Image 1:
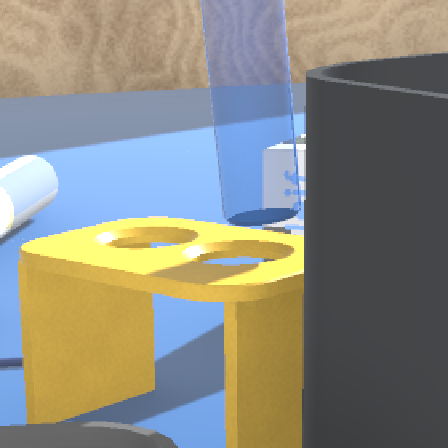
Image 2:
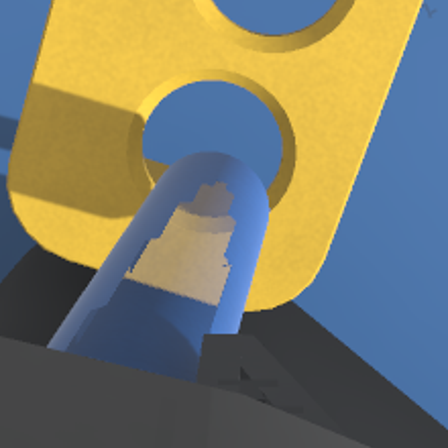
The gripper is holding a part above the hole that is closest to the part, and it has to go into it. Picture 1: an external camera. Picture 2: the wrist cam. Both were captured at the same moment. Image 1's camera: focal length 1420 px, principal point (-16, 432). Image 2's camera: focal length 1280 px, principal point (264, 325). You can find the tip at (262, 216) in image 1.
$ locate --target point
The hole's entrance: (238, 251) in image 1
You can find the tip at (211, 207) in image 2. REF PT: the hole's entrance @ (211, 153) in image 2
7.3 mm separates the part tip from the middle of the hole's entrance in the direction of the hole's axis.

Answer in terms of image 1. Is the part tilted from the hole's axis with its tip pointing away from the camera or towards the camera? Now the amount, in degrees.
2° away

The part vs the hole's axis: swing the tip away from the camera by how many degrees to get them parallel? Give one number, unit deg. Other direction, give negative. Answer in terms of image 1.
-2

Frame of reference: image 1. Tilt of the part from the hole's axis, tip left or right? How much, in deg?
5° right

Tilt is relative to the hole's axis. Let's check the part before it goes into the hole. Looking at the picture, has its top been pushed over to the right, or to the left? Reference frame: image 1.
Left

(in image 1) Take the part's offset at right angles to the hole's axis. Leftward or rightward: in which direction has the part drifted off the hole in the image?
Rightward

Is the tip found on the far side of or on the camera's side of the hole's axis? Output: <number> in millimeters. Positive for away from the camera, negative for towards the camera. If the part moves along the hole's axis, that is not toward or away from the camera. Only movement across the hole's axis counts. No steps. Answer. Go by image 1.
-1.8

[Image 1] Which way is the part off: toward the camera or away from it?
Toward the camera, 1.8 mm.
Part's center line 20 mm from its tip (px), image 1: (252, 114)
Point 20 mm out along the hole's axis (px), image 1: (237, 150)
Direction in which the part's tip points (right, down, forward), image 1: [0.16, 0.92, 0.35]
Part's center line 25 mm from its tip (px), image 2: (185, 263)
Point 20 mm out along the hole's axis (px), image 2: (205, 200)
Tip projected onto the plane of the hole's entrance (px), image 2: (213, 190)
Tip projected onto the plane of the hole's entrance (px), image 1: (262, 253)
